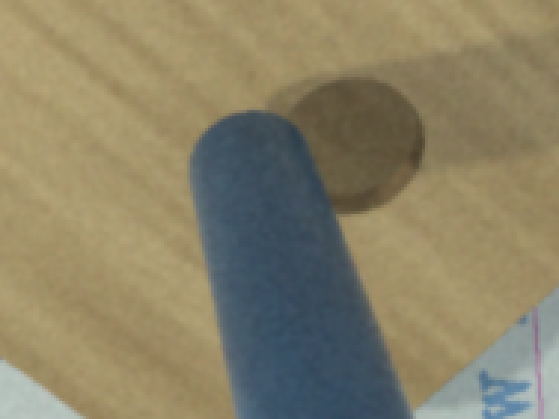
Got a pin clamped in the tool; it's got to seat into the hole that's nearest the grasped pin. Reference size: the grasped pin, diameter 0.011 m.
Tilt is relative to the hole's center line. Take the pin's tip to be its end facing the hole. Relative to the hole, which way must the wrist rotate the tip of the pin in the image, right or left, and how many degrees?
Right, 3 degrees
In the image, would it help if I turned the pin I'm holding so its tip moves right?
Yes
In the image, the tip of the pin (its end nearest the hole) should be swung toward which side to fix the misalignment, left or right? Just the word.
right
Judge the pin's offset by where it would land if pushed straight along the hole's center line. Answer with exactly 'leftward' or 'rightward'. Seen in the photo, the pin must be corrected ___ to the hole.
rightward
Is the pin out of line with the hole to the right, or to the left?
left
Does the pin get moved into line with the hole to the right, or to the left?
right
